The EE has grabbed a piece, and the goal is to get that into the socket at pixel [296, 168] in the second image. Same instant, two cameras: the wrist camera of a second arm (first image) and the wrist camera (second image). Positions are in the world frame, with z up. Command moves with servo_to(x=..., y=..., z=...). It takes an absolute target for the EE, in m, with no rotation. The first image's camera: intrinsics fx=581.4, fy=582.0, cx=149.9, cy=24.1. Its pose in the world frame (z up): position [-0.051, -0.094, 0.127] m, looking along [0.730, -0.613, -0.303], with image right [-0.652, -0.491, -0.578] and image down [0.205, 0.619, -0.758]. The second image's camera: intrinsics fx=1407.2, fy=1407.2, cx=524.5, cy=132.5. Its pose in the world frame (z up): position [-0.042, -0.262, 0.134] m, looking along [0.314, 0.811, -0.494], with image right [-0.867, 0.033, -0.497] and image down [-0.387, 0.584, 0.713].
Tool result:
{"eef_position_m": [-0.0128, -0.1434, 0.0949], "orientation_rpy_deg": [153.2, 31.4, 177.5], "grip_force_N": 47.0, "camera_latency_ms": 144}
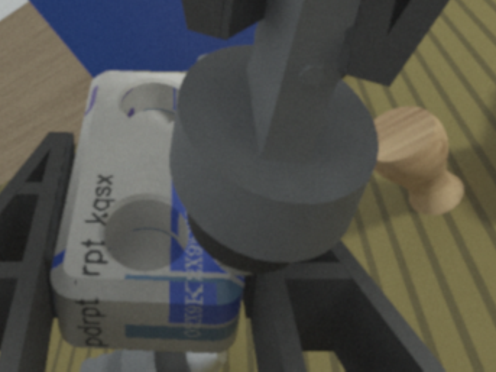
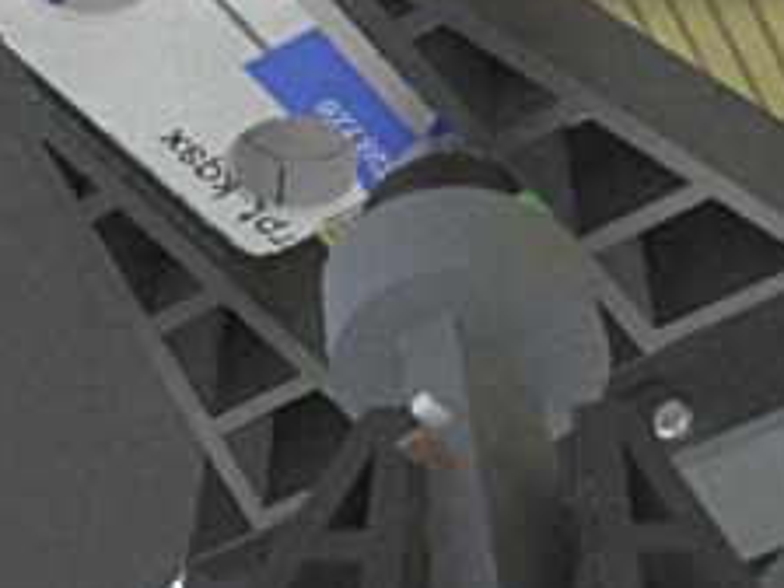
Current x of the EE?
-0.0128 m

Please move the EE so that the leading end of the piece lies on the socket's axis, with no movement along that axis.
servo_to(x=-0.0001, y=-0.1420, z=0.1040)

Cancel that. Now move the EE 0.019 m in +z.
servo_to(x=-0.0128, y=-0.1434, z=0.1139)
